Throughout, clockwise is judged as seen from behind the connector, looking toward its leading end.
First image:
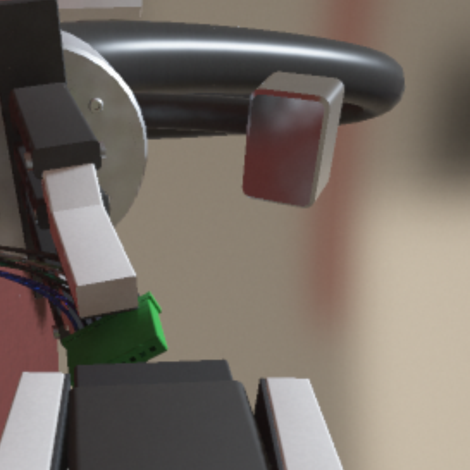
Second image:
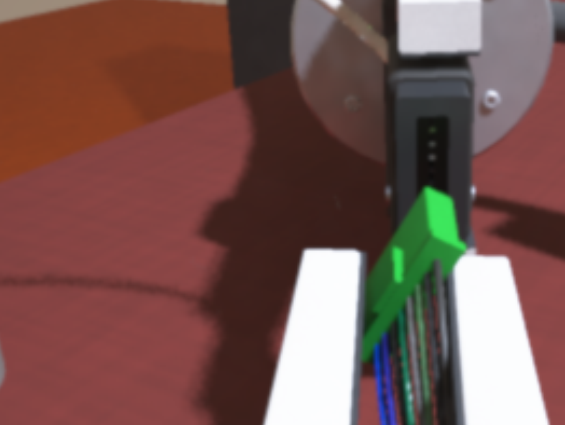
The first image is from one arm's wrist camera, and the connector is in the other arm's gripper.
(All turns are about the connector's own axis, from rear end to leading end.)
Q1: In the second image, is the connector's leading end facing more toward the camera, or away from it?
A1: away

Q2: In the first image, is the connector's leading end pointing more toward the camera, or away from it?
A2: toward

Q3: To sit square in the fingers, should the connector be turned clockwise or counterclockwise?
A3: counterclockwise

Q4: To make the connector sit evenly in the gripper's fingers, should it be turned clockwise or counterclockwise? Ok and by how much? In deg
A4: 26° counterclockwise
